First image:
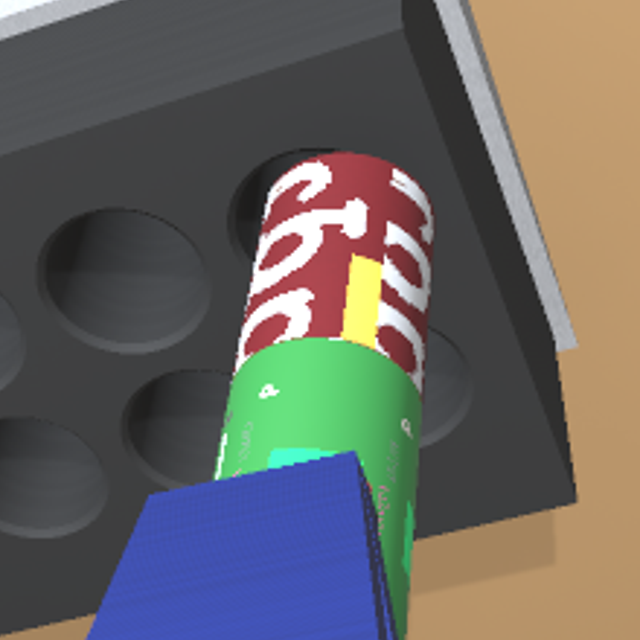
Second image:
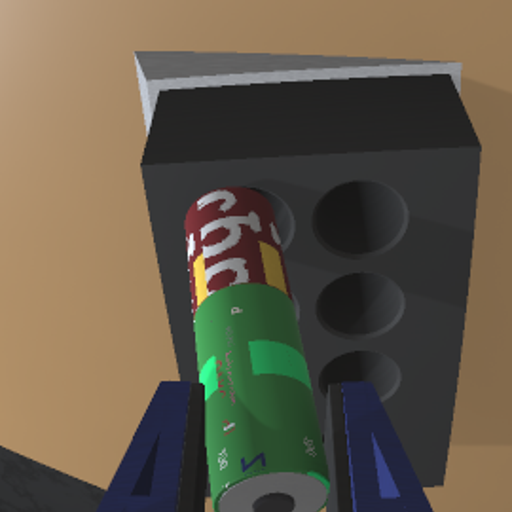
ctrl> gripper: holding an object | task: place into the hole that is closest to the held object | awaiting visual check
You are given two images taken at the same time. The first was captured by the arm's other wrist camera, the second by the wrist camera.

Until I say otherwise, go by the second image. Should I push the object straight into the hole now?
No. Tilt the object's back end 8.1° to the left and 5.5° nearer to the camera, pivoting on its tip. Shift the object 3.5 mm to the right and 4.5 mm further from the camera. Then slide it straight in.
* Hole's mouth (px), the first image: (318, 227)
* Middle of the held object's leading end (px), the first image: (350, 216)
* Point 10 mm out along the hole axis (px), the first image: (314, 278)
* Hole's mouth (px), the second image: (246, 227)
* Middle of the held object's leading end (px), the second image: (229, 220)
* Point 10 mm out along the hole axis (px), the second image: (245, 255)
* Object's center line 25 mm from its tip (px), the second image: (243, 310)
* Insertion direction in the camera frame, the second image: [0.02, -0.57, 0.82]
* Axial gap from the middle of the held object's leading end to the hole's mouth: 4.5 mm
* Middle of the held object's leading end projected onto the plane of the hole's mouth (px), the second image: (230, 208)
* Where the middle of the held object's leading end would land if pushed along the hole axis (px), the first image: (351, 194)
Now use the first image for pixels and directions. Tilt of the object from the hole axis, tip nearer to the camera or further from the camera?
Nearer
